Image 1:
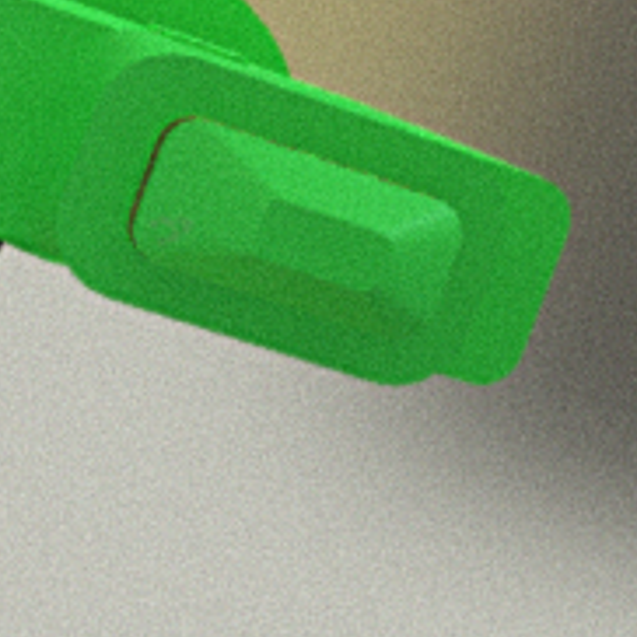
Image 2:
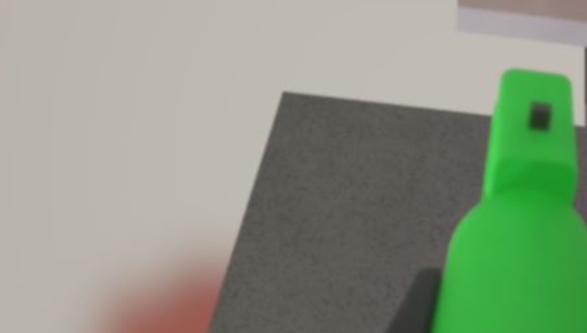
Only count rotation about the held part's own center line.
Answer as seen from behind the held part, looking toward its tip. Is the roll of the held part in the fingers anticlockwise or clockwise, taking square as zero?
Clockwise

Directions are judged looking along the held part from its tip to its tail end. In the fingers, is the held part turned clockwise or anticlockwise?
Anticlockwise

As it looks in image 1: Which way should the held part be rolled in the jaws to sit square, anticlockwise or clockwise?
Clockwise

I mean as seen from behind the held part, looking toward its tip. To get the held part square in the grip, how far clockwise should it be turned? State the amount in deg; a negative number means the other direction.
-8
